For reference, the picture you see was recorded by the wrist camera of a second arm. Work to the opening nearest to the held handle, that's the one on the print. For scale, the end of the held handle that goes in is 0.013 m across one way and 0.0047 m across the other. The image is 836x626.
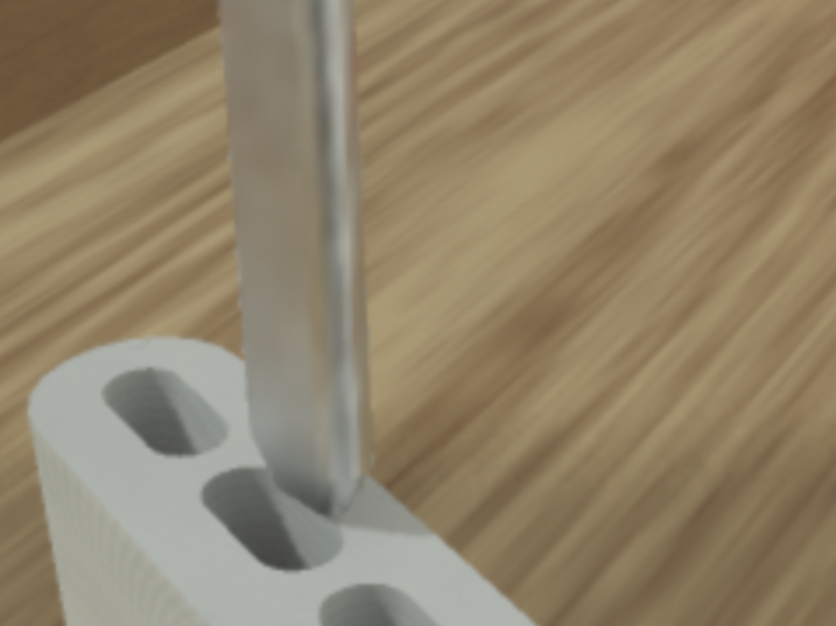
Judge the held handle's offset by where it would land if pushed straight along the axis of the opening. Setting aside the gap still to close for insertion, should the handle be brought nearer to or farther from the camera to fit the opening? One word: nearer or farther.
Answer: nearer

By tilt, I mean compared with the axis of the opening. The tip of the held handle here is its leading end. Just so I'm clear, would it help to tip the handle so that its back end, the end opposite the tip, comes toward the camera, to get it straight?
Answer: Yes

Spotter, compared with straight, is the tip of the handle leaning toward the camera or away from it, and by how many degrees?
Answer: Toward the camera, 8°

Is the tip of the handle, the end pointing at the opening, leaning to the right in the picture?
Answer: No

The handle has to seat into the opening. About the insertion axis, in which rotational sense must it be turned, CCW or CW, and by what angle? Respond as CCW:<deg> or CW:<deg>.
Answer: CW:5

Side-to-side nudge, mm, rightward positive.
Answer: -3.3 mm

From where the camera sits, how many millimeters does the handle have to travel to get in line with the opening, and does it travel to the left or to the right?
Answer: 3.3 mm, to the left

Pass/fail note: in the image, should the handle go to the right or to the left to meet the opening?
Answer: To the left
